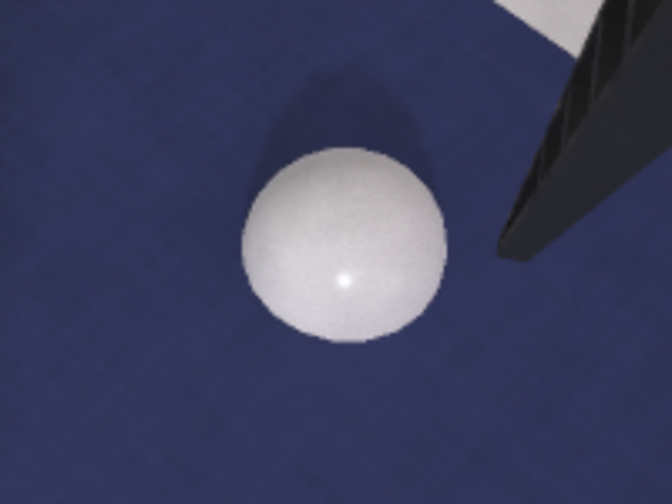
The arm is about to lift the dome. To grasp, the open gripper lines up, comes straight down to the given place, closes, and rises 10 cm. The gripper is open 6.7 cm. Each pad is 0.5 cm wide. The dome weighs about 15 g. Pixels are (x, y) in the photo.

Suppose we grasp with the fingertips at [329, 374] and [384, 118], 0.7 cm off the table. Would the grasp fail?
No
